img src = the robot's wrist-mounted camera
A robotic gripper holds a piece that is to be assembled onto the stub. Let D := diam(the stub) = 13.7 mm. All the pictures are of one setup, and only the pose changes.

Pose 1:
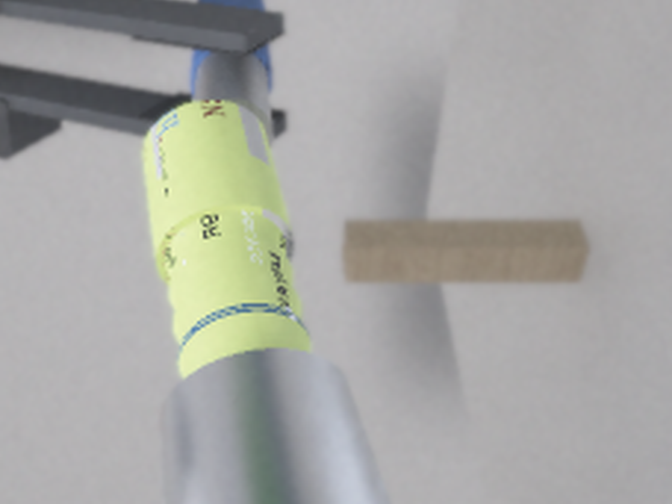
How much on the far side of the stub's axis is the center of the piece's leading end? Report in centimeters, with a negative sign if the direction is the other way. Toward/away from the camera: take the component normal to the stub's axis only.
-0.44
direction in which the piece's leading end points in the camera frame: [-0.15, -0.60, 0.79]
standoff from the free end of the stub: 1.45 cm

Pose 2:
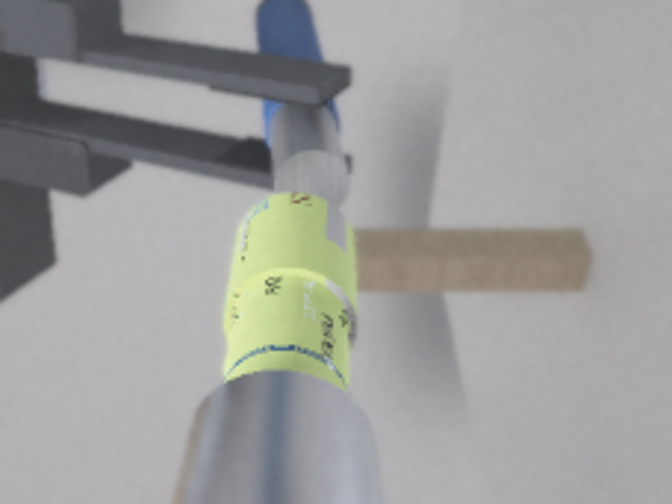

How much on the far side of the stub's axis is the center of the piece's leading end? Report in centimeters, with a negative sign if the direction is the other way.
-0.12
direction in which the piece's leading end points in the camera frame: [0.09, -0.37, 0.93]
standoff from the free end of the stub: 2.27 cm

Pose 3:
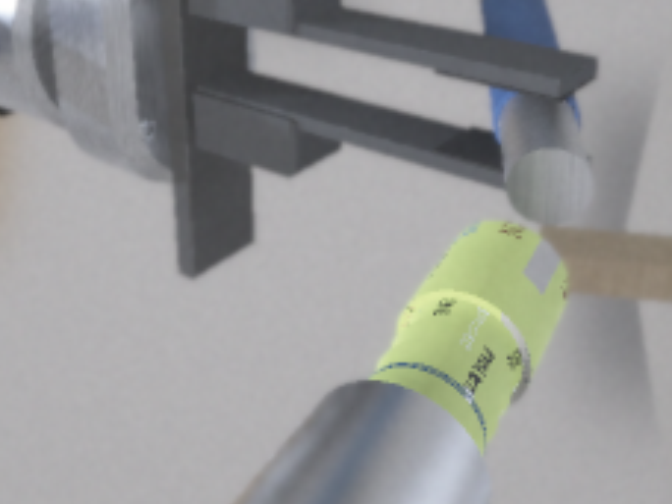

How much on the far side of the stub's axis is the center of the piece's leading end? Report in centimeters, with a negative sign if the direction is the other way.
0.68
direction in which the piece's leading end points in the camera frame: [0.49, -0.31, 0.81]
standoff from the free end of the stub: 1.43 cm

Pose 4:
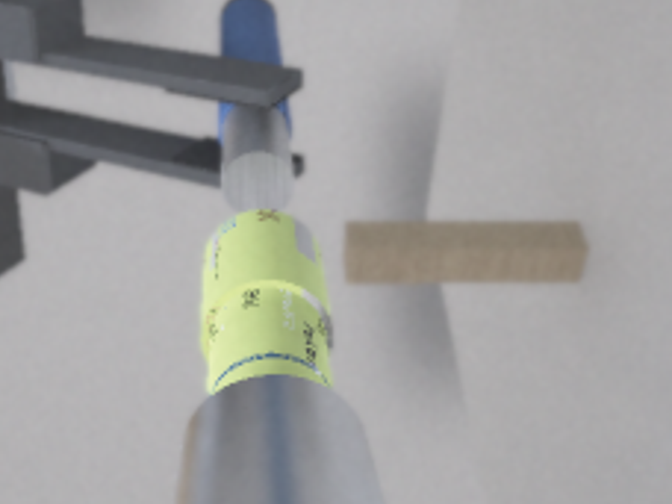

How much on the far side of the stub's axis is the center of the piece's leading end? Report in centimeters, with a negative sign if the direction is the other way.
0.00
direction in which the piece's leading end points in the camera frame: [0.00, -0.32, 0.95]
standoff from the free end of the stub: 2.78 cm
